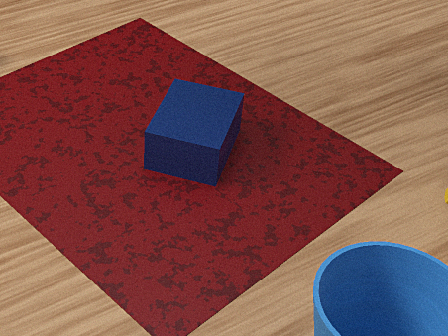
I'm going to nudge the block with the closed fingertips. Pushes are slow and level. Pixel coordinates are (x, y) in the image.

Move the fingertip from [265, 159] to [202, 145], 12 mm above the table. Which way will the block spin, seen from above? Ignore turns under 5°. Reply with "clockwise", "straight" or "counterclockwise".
clockwise
